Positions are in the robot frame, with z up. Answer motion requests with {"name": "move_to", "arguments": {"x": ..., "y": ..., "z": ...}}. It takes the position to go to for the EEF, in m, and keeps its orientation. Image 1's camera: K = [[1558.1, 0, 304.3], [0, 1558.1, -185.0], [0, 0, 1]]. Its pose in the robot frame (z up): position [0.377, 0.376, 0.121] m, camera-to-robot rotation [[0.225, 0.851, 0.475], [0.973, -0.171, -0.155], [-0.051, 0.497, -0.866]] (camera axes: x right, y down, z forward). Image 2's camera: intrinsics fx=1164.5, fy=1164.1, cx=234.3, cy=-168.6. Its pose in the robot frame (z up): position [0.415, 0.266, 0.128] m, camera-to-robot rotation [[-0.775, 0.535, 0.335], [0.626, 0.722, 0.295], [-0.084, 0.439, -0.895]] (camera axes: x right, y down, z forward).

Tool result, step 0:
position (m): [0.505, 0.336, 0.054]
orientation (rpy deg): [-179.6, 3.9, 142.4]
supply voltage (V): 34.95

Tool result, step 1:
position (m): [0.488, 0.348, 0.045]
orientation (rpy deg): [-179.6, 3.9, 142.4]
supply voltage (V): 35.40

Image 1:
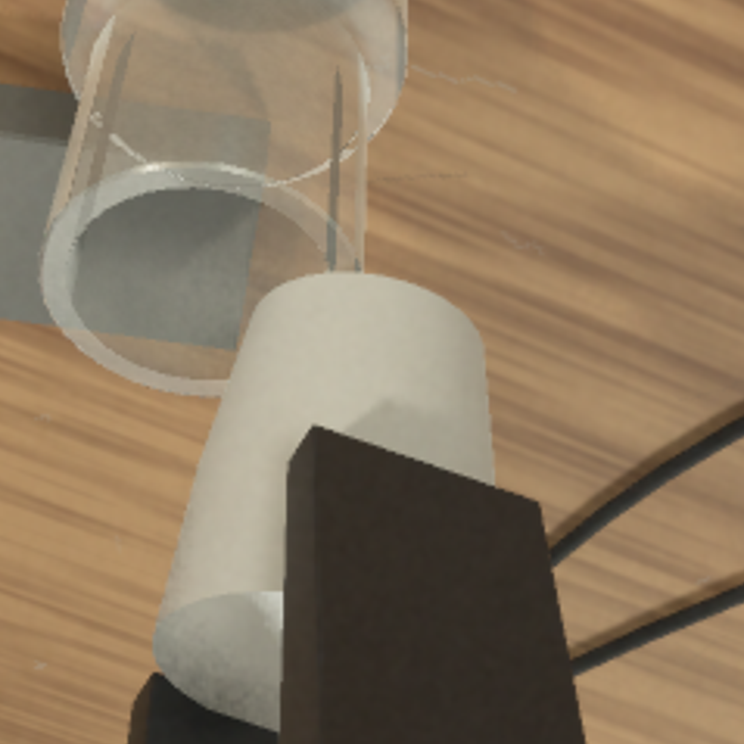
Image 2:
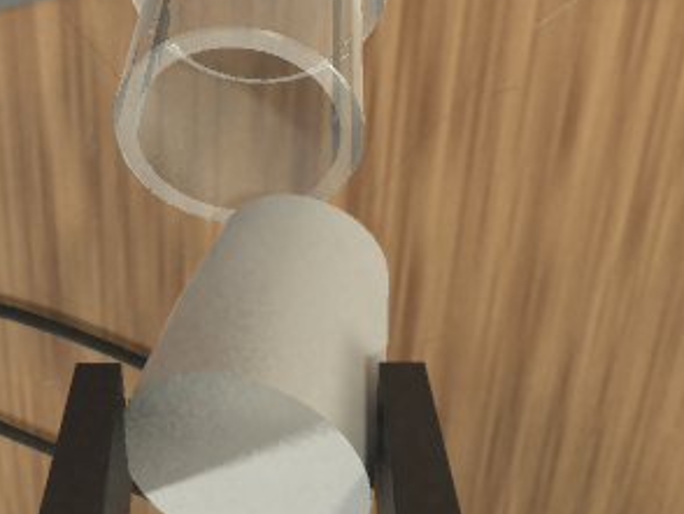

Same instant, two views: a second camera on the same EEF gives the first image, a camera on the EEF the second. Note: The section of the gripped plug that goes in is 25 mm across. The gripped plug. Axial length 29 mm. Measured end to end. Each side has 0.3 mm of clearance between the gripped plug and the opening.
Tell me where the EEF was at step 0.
[0.505, 0.336, 0.054]
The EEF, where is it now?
[0.488, 0.348, 0.045]
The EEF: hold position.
{"name": "move_to", "arguments": {"x": 0.488, "y": 0.348, "z": 0.045}}
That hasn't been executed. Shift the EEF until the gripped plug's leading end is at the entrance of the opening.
{"name": "move_to", "arguments": {"x": 0.486, "y": 0.332, "z": 0.038}}
